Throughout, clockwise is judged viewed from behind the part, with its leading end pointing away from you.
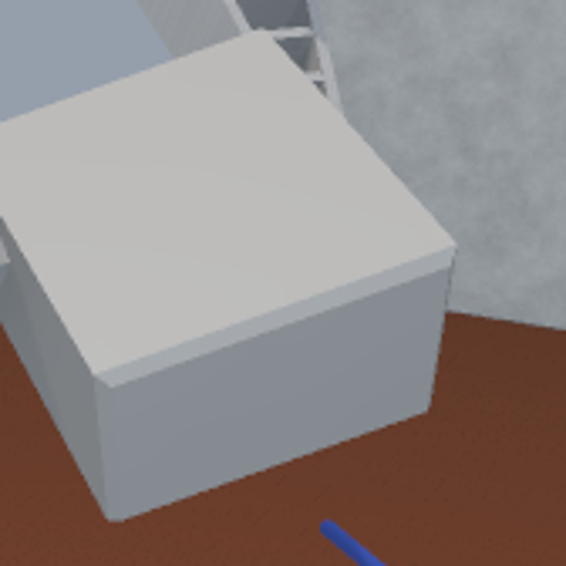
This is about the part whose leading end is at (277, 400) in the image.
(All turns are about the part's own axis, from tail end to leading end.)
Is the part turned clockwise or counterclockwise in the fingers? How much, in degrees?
Clockwise, 18 degrees
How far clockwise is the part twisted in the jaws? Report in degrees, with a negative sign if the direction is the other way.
+18
